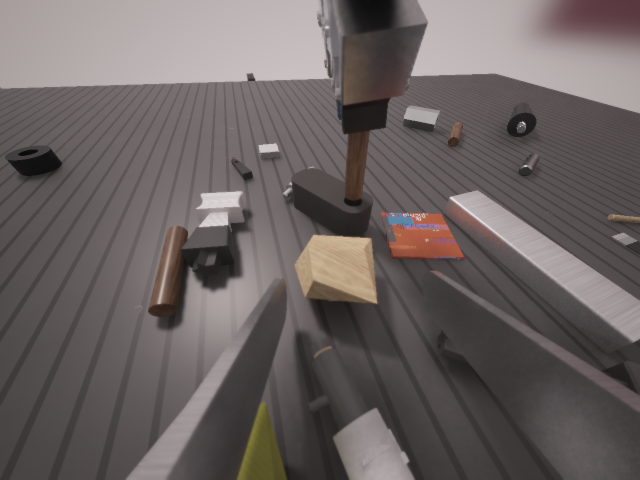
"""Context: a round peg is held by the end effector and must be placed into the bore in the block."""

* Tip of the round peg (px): [353, 194]
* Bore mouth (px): [353, 200]
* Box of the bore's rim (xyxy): [343, 195, 362, 206]
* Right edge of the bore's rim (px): [362, 202]
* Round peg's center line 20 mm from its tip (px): [355, 170]
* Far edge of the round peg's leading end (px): [353, 189]
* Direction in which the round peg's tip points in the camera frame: [-0.01, 0.68, 0.73]
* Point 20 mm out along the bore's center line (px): [356, 176]
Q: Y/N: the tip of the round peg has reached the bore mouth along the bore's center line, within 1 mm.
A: No
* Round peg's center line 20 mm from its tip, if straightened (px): [356, 169]
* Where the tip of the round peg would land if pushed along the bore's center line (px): [352, 198]
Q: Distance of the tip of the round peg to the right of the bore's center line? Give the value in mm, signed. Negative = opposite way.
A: 0
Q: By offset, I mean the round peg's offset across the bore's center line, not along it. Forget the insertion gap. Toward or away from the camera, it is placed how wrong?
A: Too far away from the camera
